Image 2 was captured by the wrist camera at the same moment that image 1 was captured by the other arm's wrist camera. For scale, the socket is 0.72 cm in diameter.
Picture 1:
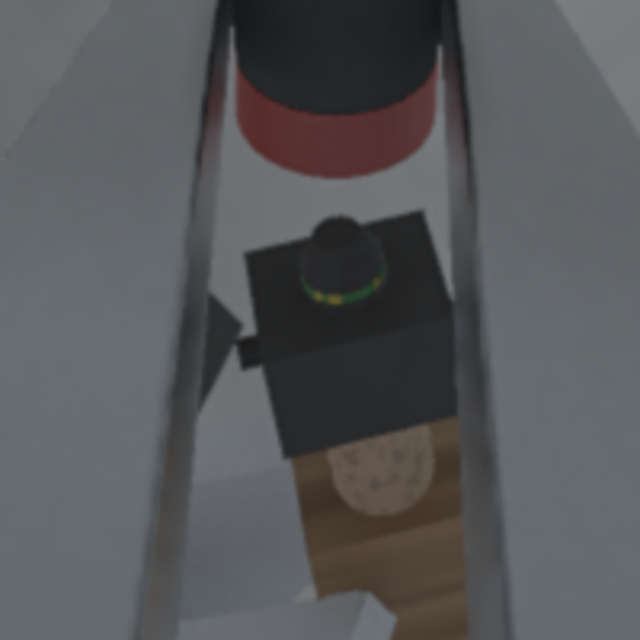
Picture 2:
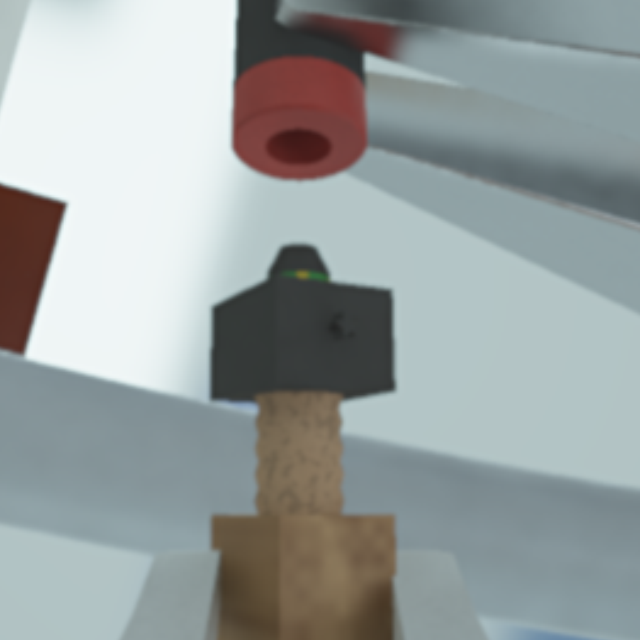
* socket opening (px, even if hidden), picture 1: (335, 112)
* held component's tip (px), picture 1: (335, 232)
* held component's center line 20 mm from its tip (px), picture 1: (374, 421)
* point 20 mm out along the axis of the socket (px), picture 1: (333, 307)
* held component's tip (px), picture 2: (298, 248)
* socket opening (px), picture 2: (298, 147)
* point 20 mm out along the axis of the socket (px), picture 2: (298, 321)
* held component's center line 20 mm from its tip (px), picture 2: (299, 448)
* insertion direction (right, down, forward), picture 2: [0.00, -0.91, 0.41]
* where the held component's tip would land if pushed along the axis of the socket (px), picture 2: (298, 148)
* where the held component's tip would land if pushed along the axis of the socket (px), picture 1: (337, 112)
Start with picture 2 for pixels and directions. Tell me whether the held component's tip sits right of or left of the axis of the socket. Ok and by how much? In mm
0 mm
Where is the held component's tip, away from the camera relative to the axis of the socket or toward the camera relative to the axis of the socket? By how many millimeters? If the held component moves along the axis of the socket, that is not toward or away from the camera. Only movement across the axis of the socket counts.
0 mm
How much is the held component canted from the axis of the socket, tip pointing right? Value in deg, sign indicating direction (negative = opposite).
0
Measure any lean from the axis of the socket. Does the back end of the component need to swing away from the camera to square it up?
No
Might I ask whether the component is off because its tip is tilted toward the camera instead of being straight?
Yes
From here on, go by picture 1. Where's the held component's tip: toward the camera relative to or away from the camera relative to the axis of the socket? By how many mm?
0 mm
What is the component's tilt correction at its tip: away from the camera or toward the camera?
The tip needs 4° toward the camera.
